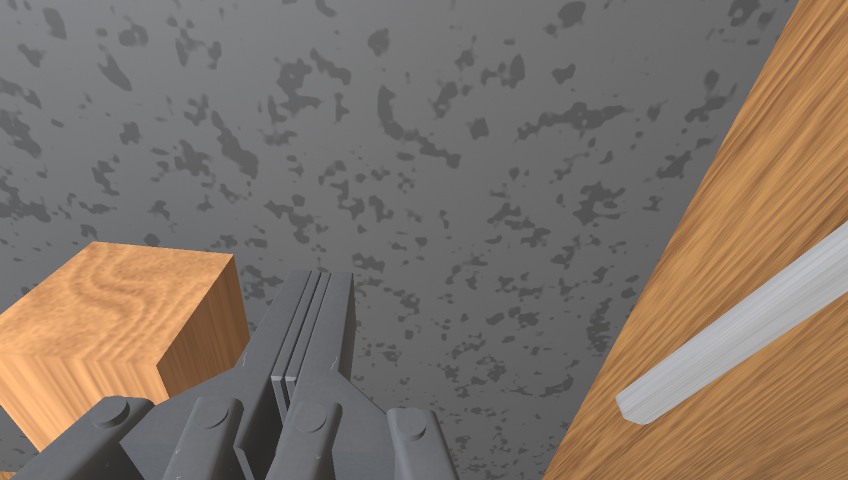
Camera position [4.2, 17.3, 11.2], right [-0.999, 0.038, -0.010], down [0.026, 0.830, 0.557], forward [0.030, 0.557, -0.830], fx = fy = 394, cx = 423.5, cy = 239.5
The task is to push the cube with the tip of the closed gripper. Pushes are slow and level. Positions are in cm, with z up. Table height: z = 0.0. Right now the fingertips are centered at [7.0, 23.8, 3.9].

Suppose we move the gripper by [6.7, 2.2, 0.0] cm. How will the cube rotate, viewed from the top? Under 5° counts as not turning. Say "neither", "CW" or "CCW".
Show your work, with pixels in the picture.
The push goes from [325, 299] to [105, 362].
In the picture, it goes mostly left.
The center of mass is at [142, 347]. Projected to the push's height, it's at [111, 387].
The push's line passes above the center of mass.
Pushing left, above the center of mass, turns it counterclockwise.
Answer: CCW

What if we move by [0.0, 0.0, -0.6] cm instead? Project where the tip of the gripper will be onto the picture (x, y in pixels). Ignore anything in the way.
[330, 283]

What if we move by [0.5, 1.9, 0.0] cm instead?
[318, 350]

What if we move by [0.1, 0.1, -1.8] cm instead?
[336, 259]
